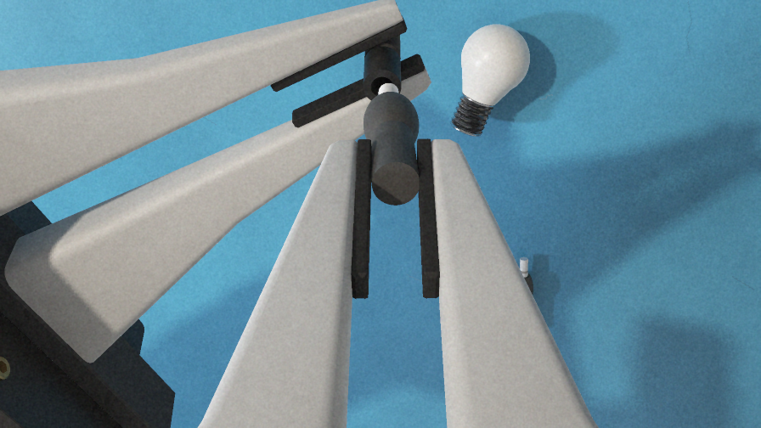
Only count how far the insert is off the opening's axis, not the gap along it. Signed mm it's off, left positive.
-1 mm
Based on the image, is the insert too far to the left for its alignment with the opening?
No
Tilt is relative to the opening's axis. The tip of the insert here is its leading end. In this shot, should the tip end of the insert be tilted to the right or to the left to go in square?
It should be tilted to the right.
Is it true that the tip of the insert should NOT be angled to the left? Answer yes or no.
yes
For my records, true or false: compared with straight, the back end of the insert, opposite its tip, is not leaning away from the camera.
True
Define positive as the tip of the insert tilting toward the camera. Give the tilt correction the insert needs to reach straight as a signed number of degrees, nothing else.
10
